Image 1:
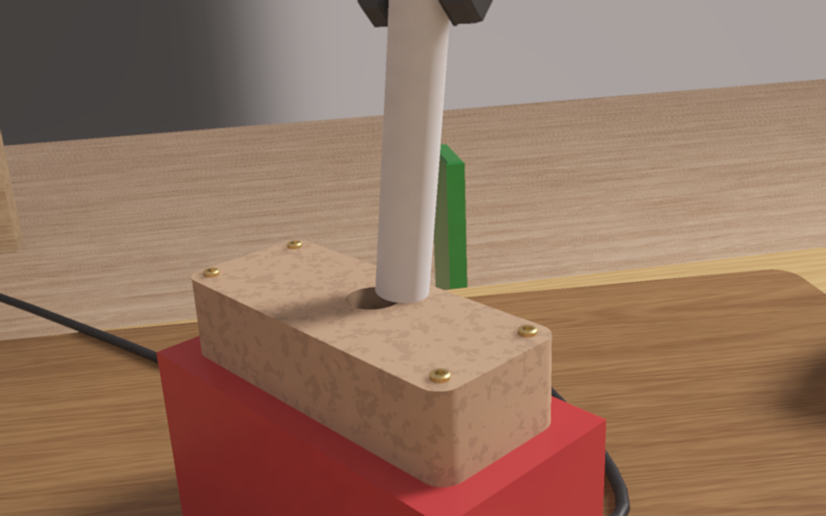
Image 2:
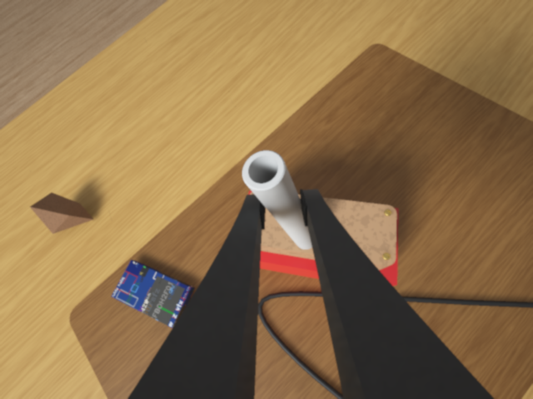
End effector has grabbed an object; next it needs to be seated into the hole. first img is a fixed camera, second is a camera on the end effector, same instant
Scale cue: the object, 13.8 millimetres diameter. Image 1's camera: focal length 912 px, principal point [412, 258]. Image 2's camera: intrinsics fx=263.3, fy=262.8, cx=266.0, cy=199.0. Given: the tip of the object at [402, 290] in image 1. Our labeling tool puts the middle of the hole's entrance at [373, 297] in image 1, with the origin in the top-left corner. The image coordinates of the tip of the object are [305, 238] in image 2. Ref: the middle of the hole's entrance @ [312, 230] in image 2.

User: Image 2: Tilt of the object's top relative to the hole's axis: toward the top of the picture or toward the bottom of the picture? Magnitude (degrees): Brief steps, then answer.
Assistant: Tip at [305, 238]
50 mm back along its center line: [292, 217]
If it were straight, that would be at [304, 215]
The difference has a component of 0.6 px toward the bottom of the picture
At about 1.98 px/mm, that's 0.6 / 1.98 = 0.3 mm
Its top leans asin(0.3 / 50) = 0° that way
Answer: 0°
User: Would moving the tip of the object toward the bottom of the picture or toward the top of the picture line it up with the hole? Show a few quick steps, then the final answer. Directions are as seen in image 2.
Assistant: Tip at [305, 238], hole at [312, 230]
Gap along the axis ≈ 1.0 mm
Pushed straight in, it lands at [305, 239]
Its miss has a component of 8.5 px toward the bottom of the picture
Scale that way ≈ 1.49 px/mm
Offset = 8.5 / 1.49 = 5.7 mm
Answer: Up
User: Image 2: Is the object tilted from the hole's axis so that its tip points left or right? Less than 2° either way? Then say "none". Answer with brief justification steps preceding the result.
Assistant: Tip at [305, 238]
50 mm back along its center line: [292, 217]
If it were straight, that would be at [304, 215]
The difference has a component of 12.7 px left
At about 2.1 px/mm, that's 12.7 / 2.1 = 6.0 mm
Its top leans asin(6.0 / 50) = 7° that way, so its tip points right
Answer: Right
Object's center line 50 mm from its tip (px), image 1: [414, 98]
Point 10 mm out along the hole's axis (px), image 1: [371, 261]
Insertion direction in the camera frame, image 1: [0.04, 0.93, 0.36]
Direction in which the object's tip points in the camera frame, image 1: [-0.06, 0.91, 0.42]
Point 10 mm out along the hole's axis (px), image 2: [312, 226]
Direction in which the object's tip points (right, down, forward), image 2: [0.26, 0.35, 0.90]
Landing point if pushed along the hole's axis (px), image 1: [402, 293]
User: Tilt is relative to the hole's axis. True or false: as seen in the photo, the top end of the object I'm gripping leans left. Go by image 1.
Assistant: False
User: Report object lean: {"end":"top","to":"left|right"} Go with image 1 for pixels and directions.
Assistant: {"end":"top","to":"right"}
